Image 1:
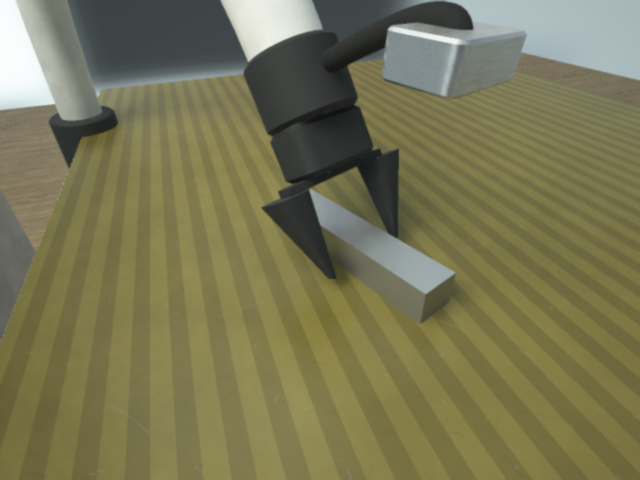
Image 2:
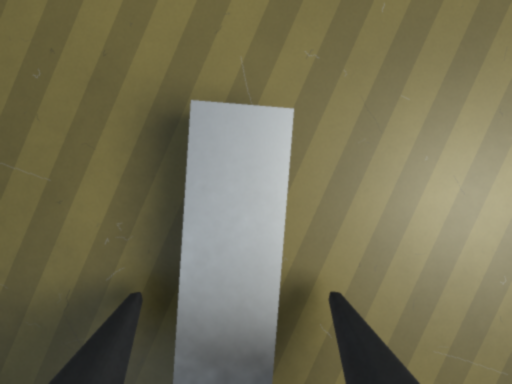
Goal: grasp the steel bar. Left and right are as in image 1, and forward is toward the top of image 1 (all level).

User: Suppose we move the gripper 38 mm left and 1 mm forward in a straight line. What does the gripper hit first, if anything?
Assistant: The steel bar
